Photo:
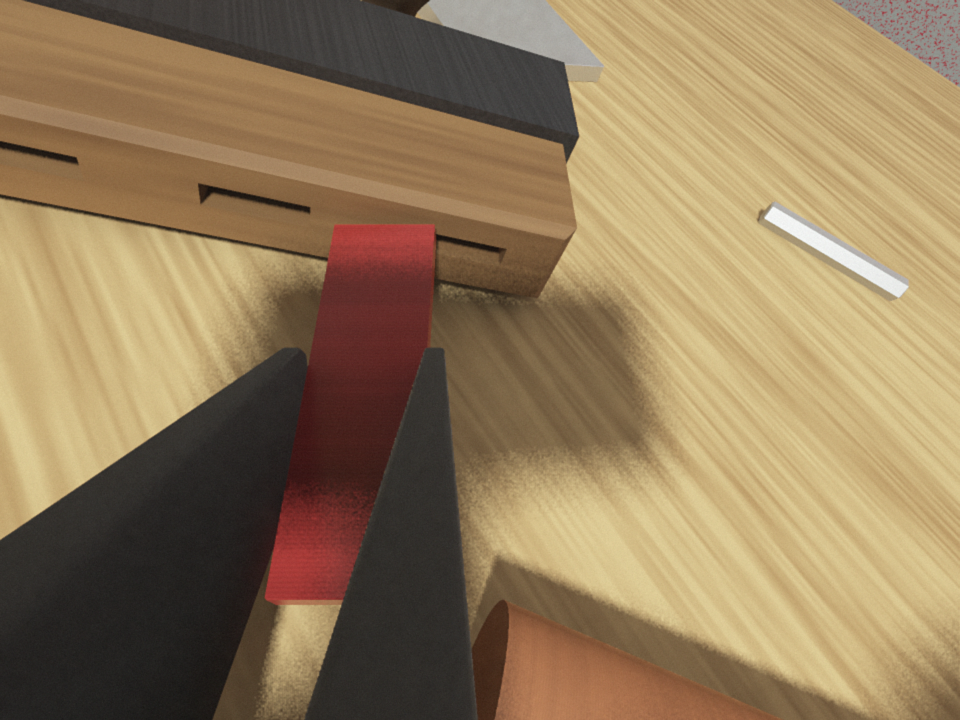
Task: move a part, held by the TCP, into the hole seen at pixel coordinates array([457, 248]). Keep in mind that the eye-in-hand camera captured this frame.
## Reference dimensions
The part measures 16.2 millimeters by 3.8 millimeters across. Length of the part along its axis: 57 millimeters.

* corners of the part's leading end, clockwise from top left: (334, 223), (434, 223), (436, 239), (339, 239)
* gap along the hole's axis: 1.4 mm
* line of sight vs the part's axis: 47°
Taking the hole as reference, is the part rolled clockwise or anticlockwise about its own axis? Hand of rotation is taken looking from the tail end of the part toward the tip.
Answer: anticlockwise
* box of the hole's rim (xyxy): [407, 228, 507, 266]
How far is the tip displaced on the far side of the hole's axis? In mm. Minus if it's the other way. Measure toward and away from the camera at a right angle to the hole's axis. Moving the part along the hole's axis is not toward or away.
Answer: -3.6
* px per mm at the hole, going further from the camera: 4.3
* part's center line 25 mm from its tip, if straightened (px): (371, 353)
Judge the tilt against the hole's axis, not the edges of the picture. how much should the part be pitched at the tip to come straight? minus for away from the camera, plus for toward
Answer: -5°
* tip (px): (386, 231)
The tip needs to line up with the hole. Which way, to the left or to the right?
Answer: right
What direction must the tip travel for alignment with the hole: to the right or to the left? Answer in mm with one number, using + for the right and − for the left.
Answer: 12.1
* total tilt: 5°
